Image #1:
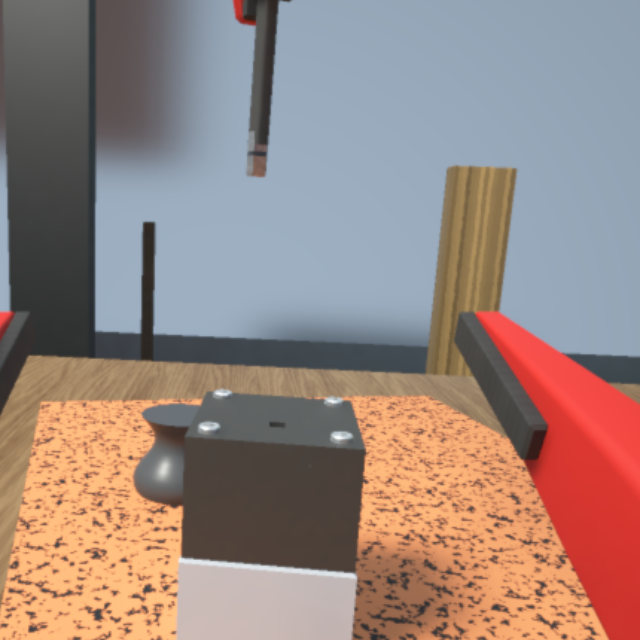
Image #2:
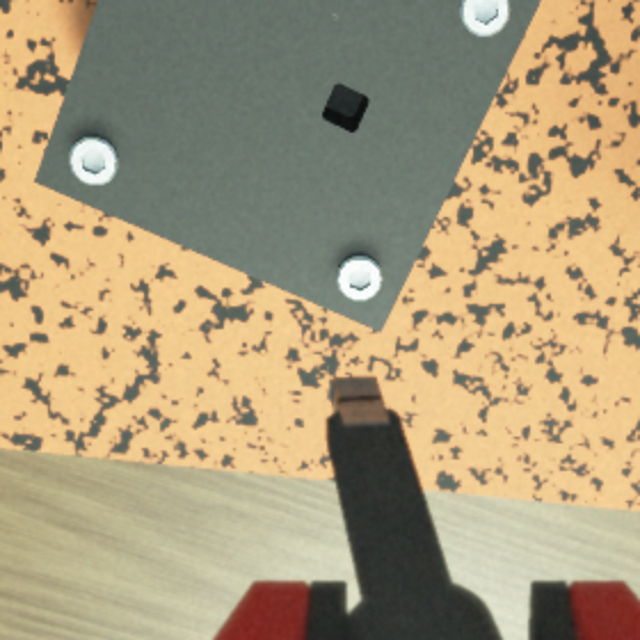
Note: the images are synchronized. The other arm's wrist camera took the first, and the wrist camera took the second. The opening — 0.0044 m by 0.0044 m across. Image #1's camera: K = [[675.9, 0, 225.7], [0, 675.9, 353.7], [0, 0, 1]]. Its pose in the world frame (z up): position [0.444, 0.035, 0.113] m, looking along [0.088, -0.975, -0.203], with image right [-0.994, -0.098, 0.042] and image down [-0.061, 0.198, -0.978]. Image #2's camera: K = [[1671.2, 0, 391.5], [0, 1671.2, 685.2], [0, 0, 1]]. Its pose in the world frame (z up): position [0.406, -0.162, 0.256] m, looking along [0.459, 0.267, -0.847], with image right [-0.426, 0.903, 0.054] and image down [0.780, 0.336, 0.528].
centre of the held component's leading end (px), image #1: x=255, y=176
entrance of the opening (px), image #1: x=277, y=424
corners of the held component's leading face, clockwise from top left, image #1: x=246, y=176, x=259, y=176, x=264, y=177, x=251, y=176
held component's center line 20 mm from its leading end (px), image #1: x=261, y=89
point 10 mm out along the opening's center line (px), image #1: x=279, y=388
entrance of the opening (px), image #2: x=345, y=108
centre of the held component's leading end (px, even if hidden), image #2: x=354, y=395
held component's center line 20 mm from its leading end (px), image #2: x=381, y=497
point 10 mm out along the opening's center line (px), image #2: x=348, y=129
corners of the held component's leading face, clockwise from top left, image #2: x=333, y=377, x=373, y=376, x=373, y=413, x=334, y=415
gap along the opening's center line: 64 mm
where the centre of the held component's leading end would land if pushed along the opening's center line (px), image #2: x=335, y=189
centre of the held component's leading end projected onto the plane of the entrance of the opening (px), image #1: x=243, y=425
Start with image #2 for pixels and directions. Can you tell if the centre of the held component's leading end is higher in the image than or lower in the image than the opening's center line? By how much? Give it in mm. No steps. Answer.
9 mm lower
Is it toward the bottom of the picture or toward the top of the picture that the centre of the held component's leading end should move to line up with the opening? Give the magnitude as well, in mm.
9 mm up
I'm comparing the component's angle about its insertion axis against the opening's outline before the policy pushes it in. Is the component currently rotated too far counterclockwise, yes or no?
Yes.
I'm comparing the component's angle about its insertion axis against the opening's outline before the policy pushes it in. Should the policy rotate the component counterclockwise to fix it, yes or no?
No.
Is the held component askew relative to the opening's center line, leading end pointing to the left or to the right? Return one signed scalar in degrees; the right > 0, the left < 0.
-4
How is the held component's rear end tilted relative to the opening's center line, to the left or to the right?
right
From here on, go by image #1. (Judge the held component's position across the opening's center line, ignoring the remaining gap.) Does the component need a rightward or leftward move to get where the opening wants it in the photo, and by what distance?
Rightward, 9 mm
